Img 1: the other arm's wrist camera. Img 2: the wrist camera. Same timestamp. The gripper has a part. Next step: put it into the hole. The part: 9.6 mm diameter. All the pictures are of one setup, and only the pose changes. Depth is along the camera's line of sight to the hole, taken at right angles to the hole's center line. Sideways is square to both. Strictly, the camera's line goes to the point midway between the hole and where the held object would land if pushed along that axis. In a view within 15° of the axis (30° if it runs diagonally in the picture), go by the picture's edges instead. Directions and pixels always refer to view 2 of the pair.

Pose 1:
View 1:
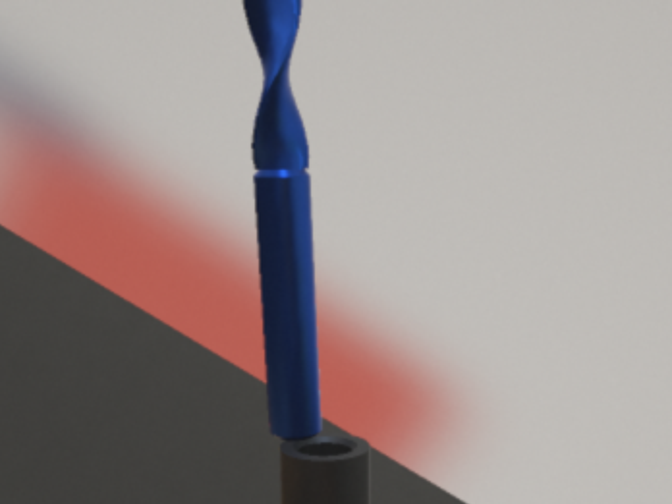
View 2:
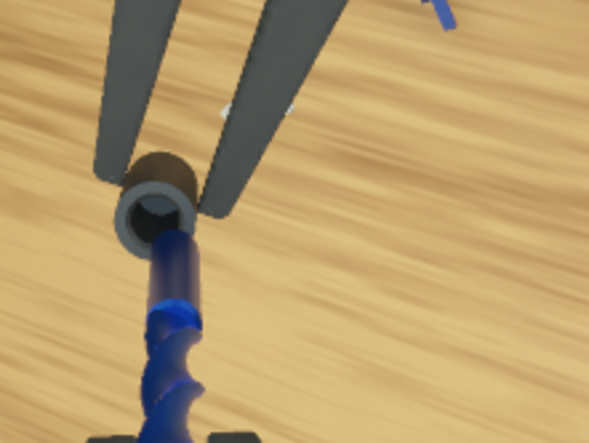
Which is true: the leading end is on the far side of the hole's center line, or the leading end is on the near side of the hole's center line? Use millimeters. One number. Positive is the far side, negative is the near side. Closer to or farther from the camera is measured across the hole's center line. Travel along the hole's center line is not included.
+5.1
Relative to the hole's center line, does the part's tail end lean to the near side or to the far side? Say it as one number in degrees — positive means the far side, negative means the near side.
0
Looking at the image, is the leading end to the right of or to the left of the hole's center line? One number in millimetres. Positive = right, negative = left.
+4.8
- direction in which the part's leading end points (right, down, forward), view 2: [-0.09, -0.34, 0.94]
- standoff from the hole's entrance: 0.8 mm

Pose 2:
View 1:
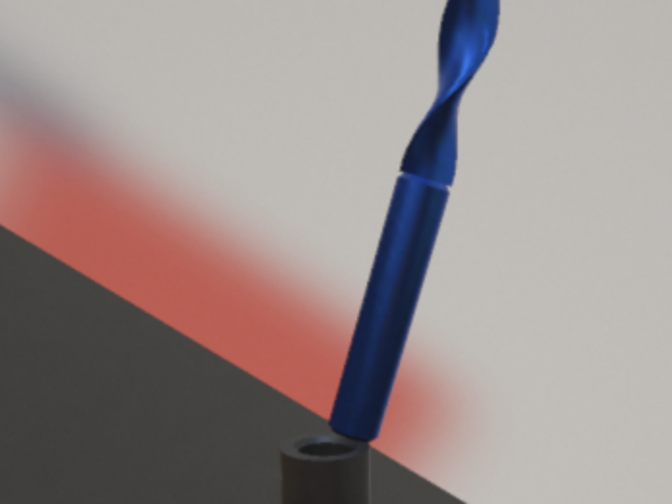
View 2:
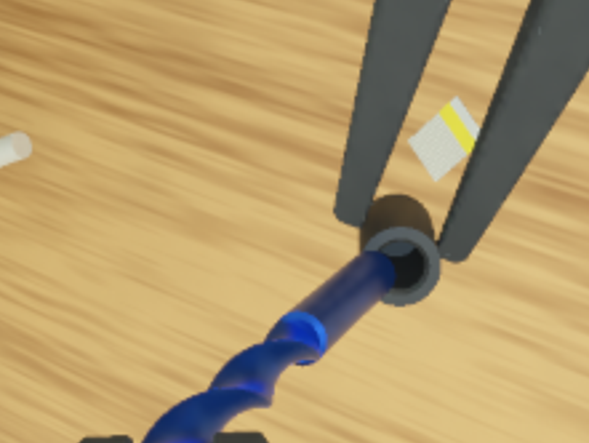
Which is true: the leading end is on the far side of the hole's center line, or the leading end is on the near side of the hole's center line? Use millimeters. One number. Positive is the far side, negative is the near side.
+0.3
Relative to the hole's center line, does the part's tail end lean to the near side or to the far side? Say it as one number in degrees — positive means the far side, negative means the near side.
-3
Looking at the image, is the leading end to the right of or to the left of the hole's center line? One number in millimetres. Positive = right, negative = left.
-5.5
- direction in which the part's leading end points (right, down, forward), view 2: [0.31, -0.29, 0.91]
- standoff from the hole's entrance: 1.2 mm

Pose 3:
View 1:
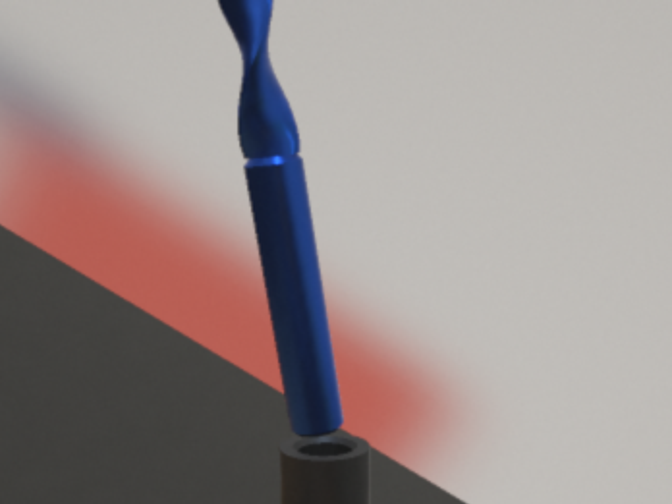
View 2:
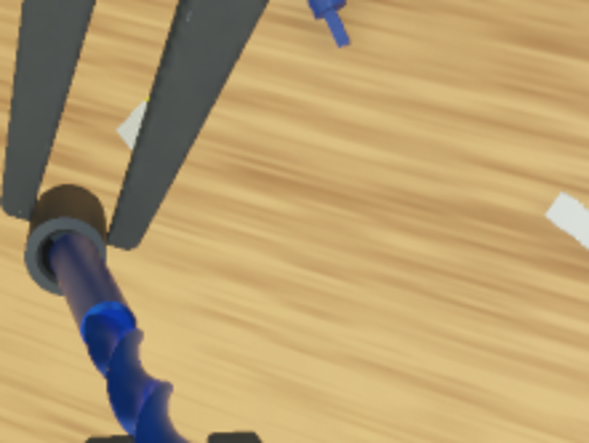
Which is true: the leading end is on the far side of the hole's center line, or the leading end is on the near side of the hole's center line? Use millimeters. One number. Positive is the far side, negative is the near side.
-1.5
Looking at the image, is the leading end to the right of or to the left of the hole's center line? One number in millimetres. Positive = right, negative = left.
+1.5
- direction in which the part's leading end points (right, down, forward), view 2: [-0.29, -0.33, 0.90]
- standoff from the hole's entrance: 3.6 mm

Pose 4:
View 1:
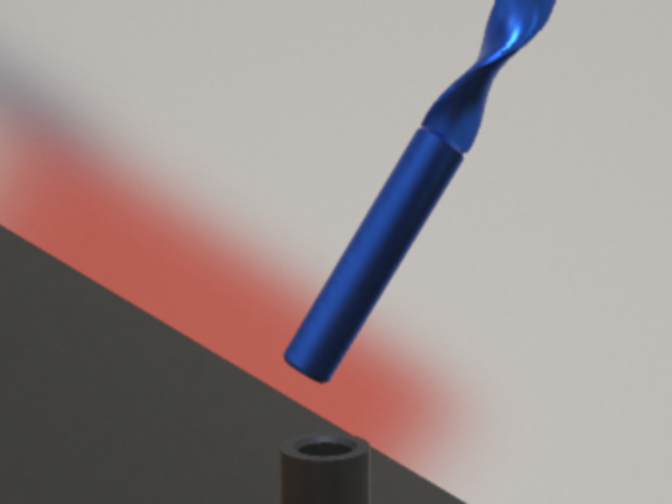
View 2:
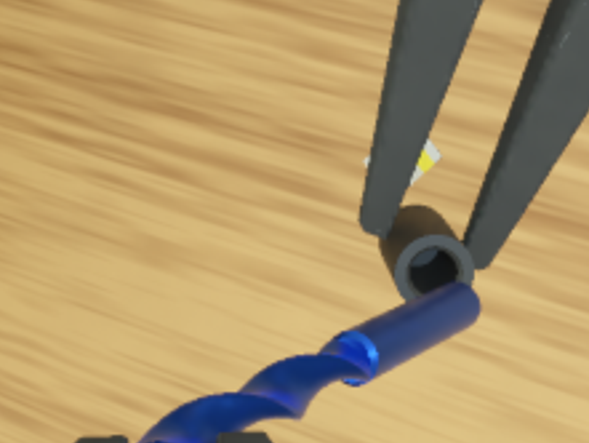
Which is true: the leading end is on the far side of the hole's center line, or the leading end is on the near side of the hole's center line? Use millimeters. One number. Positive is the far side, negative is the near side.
+3.8
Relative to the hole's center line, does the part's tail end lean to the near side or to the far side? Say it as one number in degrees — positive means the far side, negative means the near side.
-21
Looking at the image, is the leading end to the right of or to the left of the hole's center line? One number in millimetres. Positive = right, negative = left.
+1.1
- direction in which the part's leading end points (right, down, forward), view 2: [0.48, -0.22, 0.85]
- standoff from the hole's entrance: 13.2 mm
